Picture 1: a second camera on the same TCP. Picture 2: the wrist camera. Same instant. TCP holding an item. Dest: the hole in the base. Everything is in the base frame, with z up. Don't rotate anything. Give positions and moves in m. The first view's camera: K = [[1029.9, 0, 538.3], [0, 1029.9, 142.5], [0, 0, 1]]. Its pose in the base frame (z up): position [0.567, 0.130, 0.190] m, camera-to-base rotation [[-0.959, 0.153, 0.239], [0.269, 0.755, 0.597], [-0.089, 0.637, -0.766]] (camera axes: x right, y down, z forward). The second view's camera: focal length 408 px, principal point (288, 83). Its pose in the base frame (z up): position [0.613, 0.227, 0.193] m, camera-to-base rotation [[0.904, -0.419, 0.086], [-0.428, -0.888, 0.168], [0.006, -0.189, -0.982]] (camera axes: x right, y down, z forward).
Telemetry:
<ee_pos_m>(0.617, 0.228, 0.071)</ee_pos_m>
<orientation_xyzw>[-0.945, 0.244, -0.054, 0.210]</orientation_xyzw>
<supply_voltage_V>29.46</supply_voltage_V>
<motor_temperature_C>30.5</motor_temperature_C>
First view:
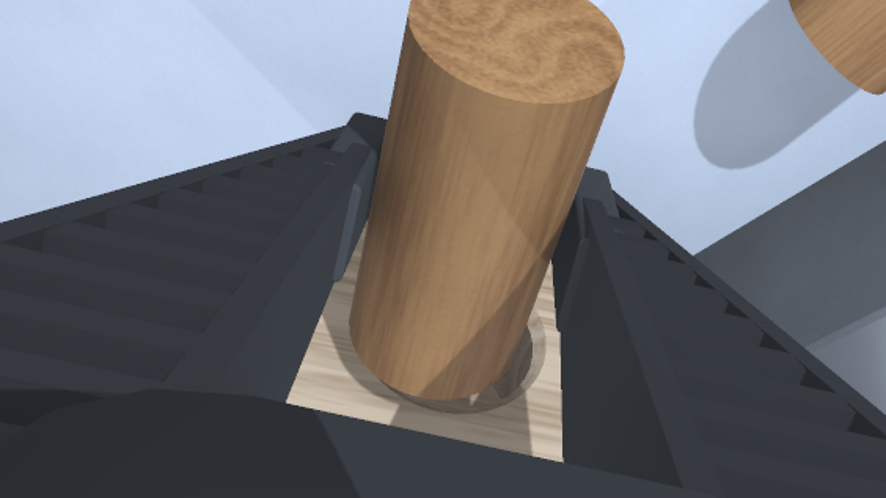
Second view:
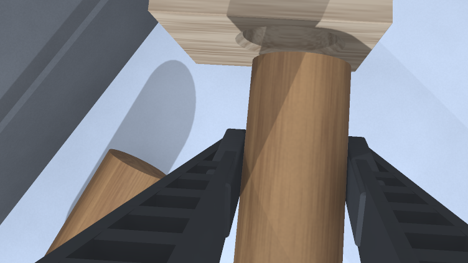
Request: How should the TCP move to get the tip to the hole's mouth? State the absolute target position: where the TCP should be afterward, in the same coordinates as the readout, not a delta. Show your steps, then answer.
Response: Now at (0.617, 0.228, 0.071)
Move by (0.001, 0.009, -0.006)
x: 0.617 + 0.001 = 0.618
y: 0.228 + 0.009 = 0.237
z: 0.071 - 0.006 = 0.065
Answer: (0.618, 0.237, 0.065)
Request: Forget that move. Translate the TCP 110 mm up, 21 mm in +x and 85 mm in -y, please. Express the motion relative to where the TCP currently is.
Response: (0.021, -0.085, 0.110)
